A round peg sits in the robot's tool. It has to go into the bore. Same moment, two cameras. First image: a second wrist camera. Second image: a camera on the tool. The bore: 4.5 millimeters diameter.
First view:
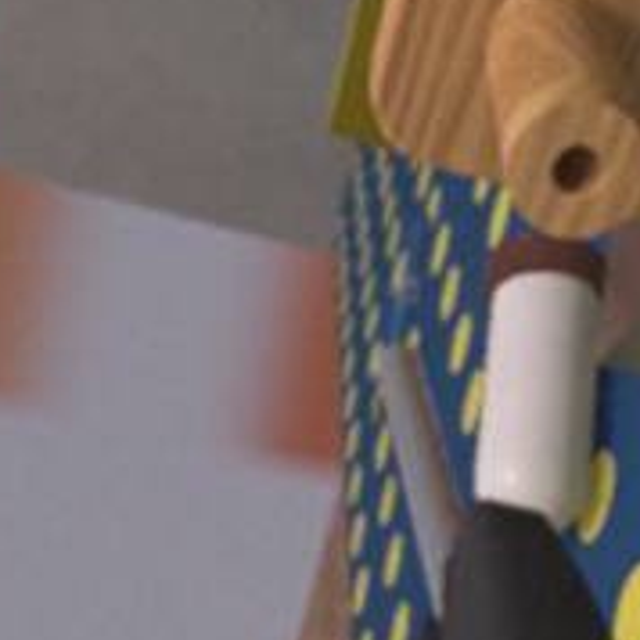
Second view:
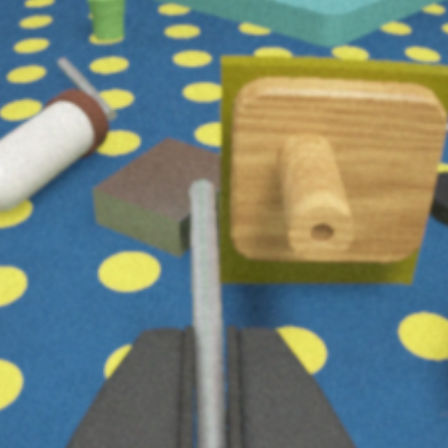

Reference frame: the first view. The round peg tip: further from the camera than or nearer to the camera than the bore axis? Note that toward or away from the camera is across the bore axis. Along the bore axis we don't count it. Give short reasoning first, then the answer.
The first view: tip at (397, 362), bore at (578, 171)
The second view: tip at (202, 189), bore at (321, 233)
Let g be the gap along the axis, d the offset away from the first view's camera, and s the offset to the right in the first view
s ≈ -18.7 mm
In the first view it looks 12.0 mm out along the axis: 0.44 g + 0.89 d + 0.15 s = 12.0
In the second view it looks -12.5 mm out along the axis: 0.6 g + 0.12 d + 0.79 s = -12.5
Solving: g = 0.5 mm, d = 16.4 mm
Final answer: further
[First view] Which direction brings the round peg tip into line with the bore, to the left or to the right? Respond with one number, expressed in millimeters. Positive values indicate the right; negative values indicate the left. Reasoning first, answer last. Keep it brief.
Tip at (397, 362), bore at (578, 171)
Gap along the axis ≈ 0.4 mm
Pushed straight in, it lands at (397, 360)
Its miss has a component of 202.2 px to the left
Scale that way ≈ 10.83 px/mm
Offset = 202.2 / 10.83 = 18.7 mm
Final answer: 18.7
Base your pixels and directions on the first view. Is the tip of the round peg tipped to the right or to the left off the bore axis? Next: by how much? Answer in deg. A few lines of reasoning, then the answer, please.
Tip at (397, 362)
20 mm back along its center line: (431, 490)
If it were straight, that would be at (400, 489)
The difference has a component of 30.2 px to the right
At about 11.6 px/mm, that's 30.2 / 11.6 = 2.6 mm
Its rear end leans asin(2.6 / 20) = 7° that way, so its tip points to the left
Final answer: 7° left
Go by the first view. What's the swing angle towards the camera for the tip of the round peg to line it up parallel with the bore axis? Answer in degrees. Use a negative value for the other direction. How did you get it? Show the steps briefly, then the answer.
If it were straight, the round peg would be seen about 32° from end-on
It's seen about 34° from end-on
Its rear end leans 34 - 32 = 2° further from the camera, so its tip points nearer to the camera
Final answer: -2
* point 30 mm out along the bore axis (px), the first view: (624, 357)
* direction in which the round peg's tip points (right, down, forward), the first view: [-0.20, -0.69, 0.69]
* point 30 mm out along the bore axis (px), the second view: (344, 345)
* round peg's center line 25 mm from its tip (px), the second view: (206, 292)
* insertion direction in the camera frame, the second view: [-0.02, -0.73, 0.69]
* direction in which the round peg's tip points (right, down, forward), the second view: [-0.04, -0.81, 0.58]
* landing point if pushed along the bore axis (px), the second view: (202, 187)
